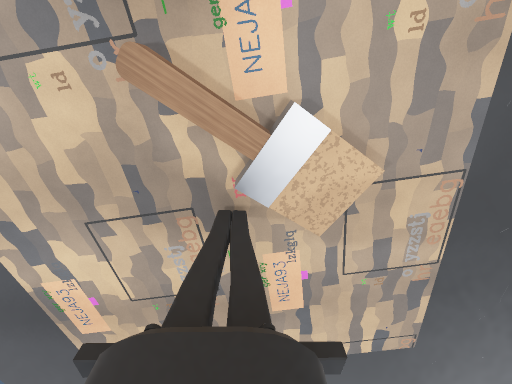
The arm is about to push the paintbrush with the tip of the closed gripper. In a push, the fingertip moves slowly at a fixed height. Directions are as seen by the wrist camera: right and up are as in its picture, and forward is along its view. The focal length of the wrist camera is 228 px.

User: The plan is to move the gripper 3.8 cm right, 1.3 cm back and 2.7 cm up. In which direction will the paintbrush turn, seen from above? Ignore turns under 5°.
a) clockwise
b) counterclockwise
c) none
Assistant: b

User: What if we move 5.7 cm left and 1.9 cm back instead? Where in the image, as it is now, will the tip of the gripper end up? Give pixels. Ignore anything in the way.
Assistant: (137, 218)
